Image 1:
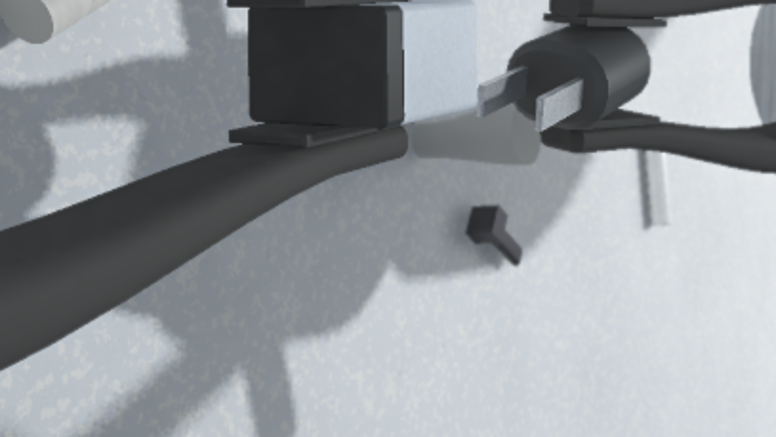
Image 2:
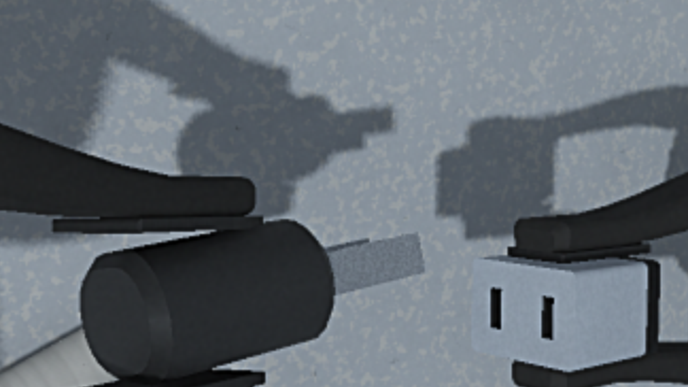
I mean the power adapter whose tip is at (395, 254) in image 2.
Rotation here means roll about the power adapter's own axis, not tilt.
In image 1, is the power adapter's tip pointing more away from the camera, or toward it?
Toward
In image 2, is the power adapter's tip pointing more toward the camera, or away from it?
Away
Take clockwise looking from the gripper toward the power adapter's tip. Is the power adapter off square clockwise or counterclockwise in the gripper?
Counterclockwise
